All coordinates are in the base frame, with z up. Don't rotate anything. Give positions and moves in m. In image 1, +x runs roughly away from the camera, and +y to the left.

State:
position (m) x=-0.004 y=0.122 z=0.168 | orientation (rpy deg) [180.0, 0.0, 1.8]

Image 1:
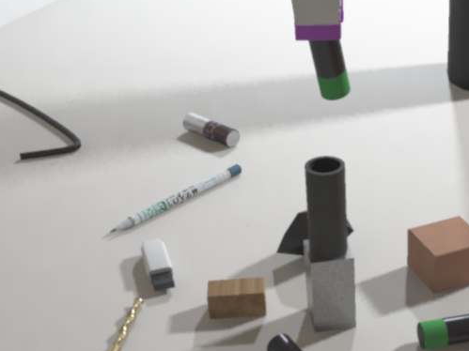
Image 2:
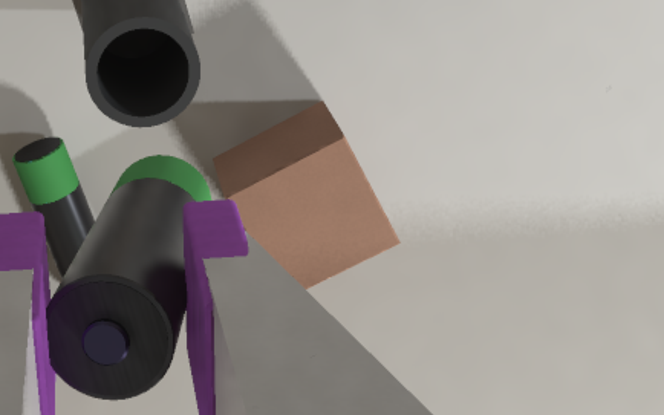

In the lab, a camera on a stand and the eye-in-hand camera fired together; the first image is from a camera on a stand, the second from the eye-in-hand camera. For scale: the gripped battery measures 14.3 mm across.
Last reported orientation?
[180.0, 0.0, 1.8]
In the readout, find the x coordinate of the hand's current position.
-0.004
